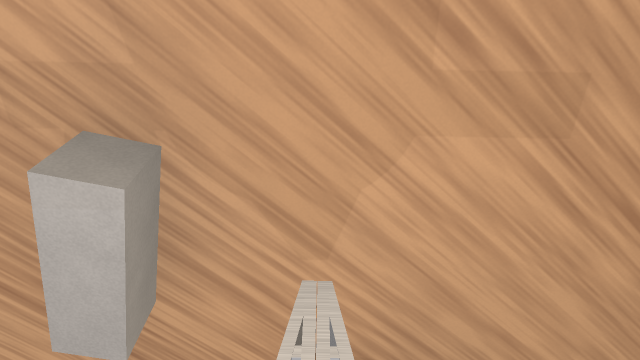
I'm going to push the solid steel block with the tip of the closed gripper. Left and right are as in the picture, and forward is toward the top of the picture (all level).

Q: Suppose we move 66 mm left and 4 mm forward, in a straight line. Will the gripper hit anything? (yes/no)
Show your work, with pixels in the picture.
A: Path of the gripper's tip: (316, 302) to (78, 291)
Height above the table: 19 mm to 19 mm
After 45 mm, a finger hits the solid steel block at (124, 284).
Answer: yes
